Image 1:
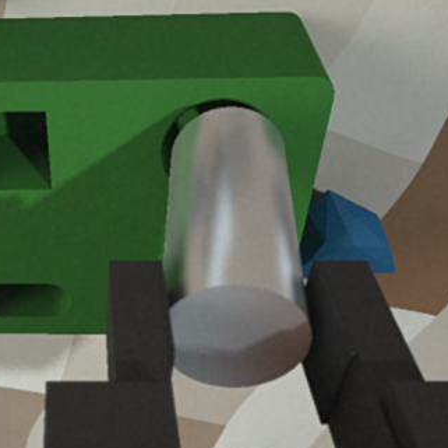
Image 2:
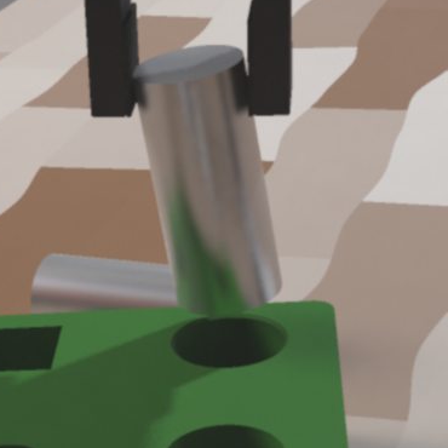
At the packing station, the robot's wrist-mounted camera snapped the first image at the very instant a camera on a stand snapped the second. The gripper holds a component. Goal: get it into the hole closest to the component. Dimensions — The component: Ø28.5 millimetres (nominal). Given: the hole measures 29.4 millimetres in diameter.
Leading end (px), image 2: [229, 290]
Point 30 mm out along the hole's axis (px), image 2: [220, 237]
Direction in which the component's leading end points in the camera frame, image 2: [0.22, 0.90, 0.37]
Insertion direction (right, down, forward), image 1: [0.05, -0.69, 0.73]
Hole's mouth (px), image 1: [217, 150]
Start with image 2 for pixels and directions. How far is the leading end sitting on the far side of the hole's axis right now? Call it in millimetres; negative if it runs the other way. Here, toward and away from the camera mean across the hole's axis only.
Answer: 5.1
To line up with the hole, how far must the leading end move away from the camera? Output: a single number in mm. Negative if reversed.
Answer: -5.1
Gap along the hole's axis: 12.1 mm
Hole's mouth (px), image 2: [229, 339]
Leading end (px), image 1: [227, 157]
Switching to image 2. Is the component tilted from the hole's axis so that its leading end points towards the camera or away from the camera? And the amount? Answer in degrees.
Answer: Towards, 0.1 degrees
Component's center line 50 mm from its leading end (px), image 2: [196, 116]
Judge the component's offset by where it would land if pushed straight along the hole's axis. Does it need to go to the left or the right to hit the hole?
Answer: left
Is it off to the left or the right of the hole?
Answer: right
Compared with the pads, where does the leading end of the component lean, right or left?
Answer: Right
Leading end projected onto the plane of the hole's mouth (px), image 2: [232, 330]
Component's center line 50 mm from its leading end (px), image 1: [231, 289]
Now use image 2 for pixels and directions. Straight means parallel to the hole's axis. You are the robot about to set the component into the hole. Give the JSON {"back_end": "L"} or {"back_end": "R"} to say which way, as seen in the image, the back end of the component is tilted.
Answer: {"back_end": "L"}
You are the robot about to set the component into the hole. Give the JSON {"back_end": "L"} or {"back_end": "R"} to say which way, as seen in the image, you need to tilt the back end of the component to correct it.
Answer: {"back_end": "R"}
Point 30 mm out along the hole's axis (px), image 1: [229, 215]
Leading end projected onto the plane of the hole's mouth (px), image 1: [222, 133]
